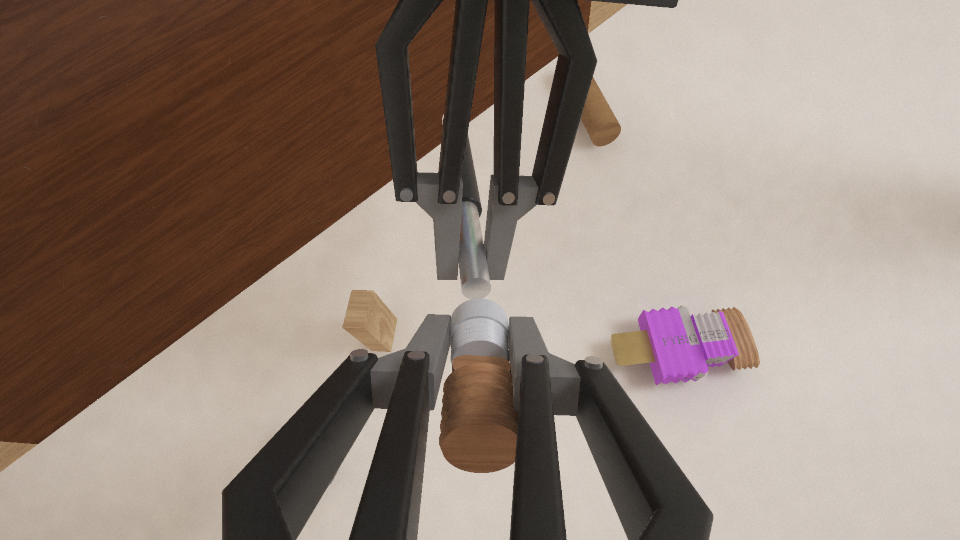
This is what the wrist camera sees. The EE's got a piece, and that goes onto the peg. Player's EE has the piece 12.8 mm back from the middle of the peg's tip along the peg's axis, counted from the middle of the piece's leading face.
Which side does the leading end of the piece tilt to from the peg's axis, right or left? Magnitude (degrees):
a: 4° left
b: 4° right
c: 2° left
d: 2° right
b

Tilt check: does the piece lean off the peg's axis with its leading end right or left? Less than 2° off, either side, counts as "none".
Right

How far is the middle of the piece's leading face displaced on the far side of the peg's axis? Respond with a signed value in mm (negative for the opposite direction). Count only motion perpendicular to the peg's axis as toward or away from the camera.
4

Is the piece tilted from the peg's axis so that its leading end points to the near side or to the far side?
Far side

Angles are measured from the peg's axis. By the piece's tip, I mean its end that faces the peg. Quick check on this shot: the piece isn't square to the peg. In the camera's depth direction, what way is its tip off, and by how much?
Away from the camera, 12°

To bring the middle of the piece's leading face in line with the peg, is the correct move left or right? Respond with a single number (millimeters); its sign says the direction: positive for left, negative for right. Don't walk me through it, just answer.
0

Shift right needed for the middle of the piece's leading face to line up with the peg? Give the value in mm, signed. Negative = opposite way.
0
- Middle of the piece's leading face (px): [479, 321]
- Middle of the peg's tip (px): [476, 289]
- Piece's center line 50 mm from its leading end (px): [481, 440]
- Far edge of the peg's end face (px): [477, 299]
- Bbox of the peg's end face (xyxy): [461, 278, 491, 299]
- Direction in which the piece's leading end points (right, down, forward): [0.00, -0.54, 0.84]
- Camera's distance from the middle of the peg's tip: 15.3 cm
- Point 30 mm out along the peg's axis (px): [484, 353]
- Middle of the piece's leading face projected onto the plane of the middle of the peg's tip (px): [476, 296]
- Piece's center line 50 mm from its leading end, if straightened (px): [497, 459]
